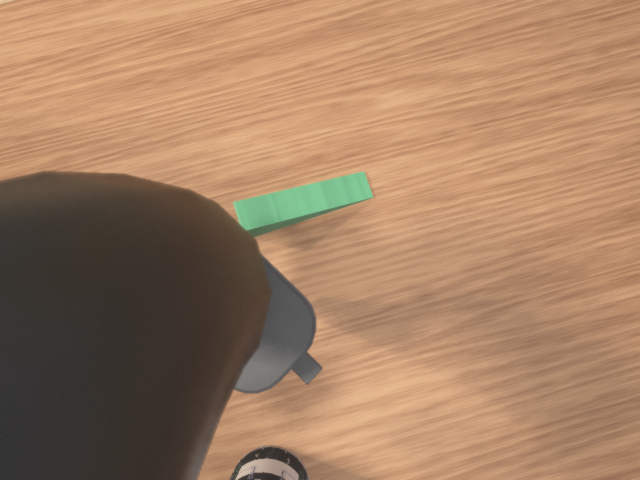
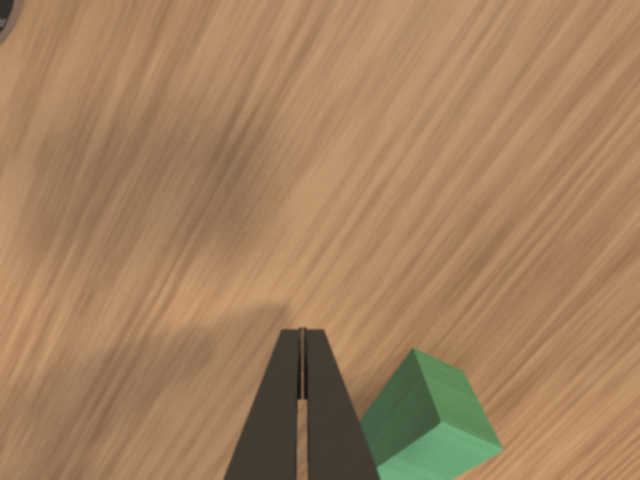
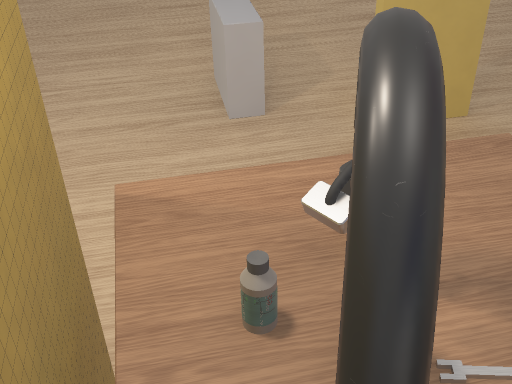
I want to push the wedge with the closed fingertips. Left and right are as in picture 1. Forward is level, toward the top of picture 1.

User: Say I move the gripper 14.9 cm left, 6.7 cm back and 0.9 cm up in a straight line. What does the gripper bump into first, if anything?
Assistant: The bottle
